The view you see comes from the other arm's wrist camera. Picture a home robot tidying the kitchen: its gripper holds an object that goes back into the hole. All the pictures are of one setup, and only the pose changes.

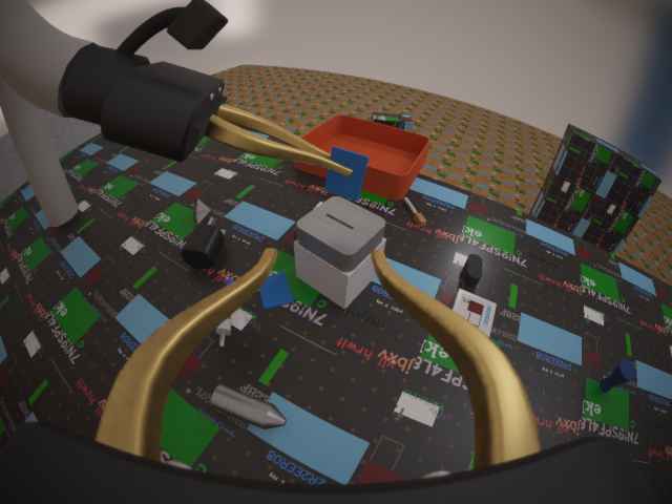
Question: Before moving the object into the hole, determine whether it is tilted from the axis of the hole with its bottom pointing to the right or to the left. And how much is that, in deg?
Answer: left, 8°

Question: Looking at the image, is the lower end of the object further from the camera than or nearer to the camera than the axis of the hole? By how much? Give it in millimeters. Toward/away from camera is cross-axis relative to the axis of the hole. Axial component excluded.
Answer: 0.0 mm

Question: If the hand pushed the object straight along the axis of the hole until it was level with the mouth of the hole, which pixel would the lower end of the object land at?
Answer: [339, 221]

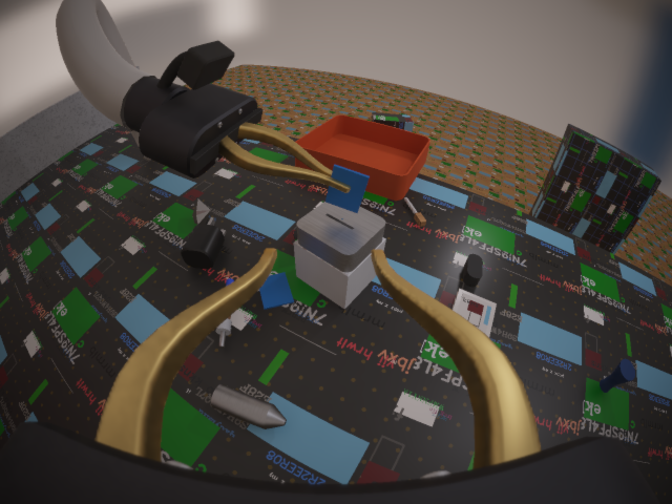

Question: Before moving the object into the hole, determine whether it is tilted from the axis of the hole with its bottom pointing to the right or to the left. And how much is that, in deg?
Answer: left, 9°

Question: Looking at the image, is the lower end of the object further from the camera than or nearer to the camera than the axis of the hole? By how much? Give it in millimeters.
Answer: further, 6.0 mm

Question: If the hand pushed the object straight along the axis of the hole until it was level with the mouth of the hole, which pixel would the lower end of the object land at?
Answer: [340, 217]

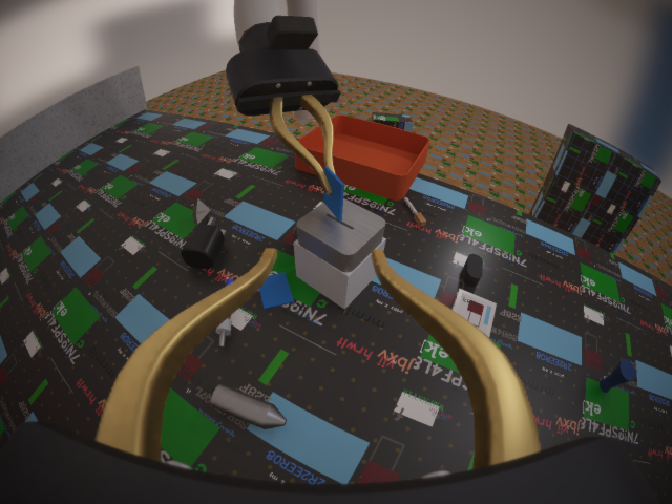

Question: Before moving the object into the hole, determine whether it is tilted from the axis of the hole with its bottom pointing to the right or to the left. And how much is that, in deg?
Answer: 0°

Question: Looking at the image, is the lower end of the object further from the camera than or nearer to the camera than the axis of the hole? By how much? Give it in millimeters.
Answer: further, 7.5 mm

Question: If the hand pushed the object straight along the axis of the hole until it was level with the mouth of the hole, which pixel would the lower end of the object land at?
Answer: [332, 216]

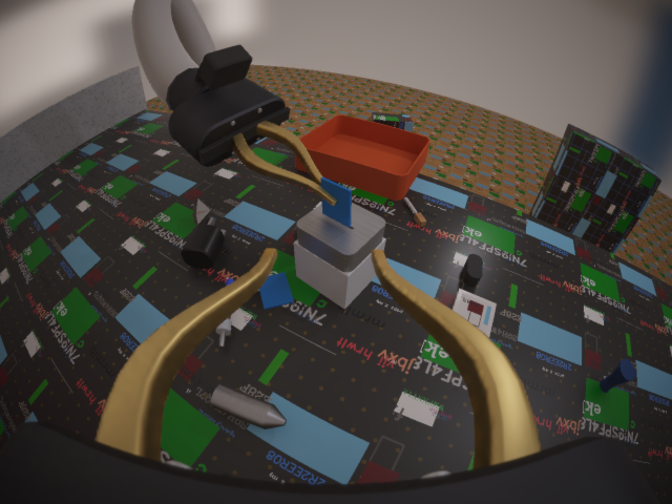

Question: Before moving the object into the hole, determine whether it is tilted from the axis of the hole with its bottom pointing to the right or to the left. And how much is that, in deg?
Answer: right, 3°

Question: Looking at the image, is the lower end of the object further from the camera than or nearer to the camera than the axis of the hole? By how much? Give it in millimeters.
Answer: nearer, 1.3 mm

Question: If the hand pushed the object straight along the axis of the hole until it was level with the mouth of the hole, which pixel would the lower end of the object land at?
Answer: [336, 222]

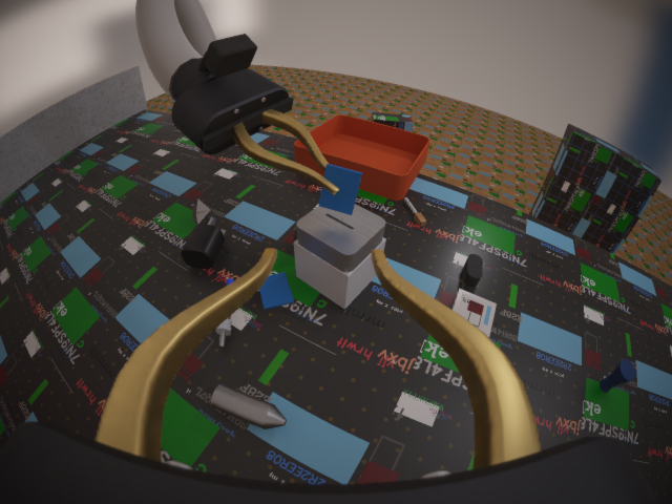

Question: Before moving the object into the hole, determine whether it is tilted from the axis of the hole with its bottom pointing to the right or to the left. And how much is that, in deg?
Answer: left, 9°

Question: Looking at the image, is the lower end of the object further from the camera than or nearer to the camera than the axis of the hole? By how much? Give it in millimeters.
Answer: further, 0.4 mm

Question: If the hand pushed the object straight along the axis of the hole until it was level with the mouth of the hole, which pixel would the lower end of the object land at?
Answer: [334, 220]

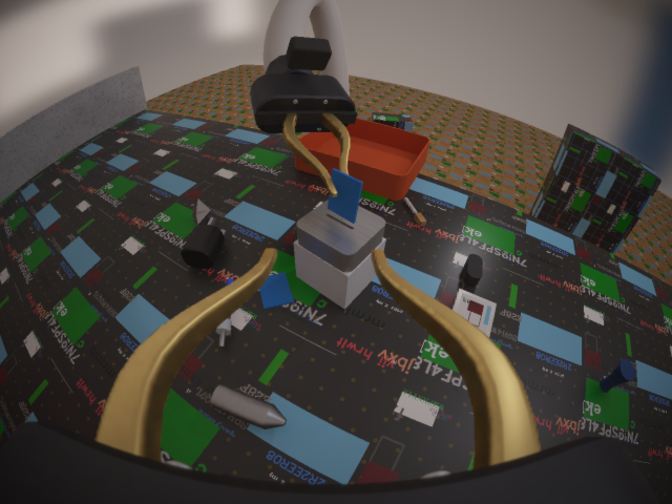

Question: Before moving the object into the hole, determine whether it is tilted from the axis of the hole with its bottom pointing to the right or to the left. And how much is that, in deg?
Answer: left, 5°

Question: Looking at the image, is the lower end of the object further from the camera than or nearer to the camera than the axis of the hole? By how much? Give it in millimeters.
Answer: nearer, 2.9 mm

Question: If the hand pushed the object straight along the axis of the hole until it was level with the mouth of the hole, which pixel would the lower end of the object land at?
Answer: [340, 223]

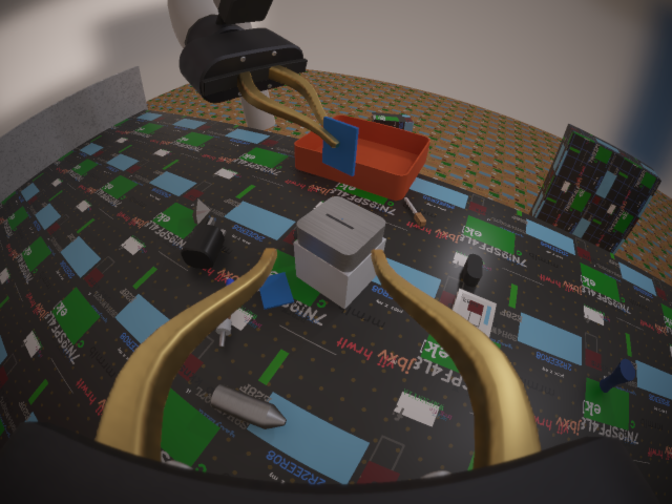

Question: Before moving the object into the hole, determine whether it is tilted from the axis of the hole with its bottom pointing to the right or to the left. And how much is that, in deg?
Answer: left, 1°

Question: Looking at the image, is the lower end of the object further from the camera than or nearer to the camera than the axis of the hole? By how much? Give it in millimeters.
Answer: nearer, 3.9 mm

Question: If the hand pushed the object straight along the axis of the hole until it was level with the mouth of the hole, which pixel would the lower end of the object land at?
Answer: [335, 223]

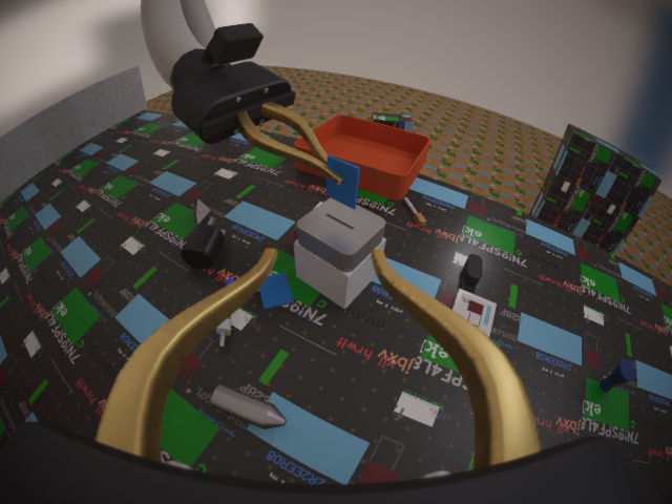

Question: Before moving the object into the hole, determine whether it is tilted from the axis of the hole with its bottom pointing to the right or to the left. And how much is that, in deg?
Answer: 0°

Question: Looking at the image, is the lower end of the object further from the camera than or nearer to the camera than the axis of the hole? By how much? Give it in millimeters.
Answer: 0.0 mm

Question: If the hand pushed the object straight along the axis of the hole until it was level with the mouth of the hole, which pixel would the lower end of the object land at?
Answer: [339, 221]
